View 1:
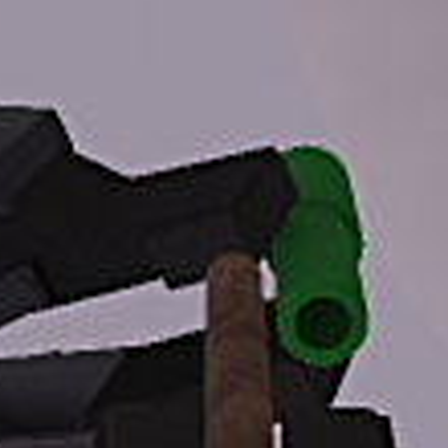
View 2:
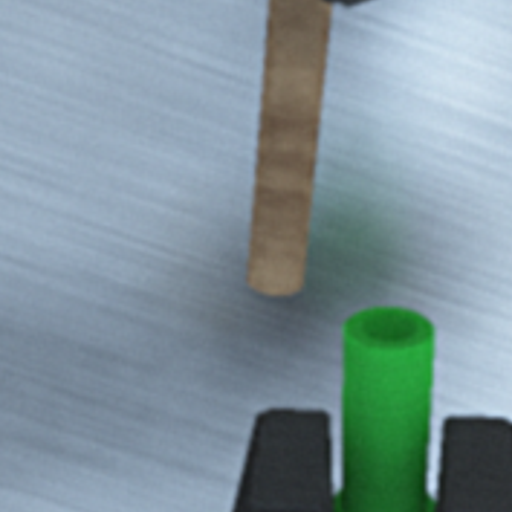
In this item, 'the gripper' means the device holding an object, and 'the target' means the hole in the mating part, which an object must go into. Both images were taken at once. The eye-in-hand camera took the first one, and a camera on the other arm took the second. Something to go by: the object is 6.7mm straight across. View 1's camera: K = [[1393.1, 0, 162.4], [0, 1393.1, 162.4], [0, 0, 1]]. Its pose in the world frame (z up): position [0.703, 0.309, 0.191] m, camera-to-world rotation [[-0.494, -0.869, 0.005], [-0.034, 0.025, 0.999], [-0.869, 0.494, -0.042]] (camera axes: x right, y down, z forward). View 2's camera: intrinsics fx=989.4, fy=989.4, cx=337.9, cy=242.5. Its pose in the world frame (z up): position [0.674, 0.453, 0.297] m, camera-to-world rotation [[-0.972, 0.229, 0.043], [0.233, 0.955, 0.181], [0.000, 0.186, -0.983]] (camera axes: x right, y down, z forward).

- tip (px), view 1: (234, 278)
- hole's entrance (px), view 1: (323, 323)
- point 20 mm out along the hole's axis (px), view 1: (332, 394)
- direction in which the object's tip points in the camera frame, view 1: [0.03, -0.39, 0.92]
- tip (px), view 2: (274, 281)
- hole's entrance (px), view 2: (389, 326)
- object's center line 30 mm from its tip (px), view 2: (298, 27)
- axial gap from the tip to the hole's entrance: 9.1 mm
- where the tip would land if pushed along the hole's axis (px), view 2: (276, 348)
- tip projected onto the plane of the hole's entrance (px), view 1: (235, 251)
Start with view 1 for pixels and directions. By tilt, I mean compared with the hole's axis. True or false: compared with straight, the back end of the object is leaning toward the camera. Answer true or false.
false
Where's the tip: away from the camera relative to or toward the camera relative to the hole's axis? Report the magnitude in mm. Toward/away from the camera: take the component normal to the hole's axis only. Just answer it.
toward, 10.5 mm
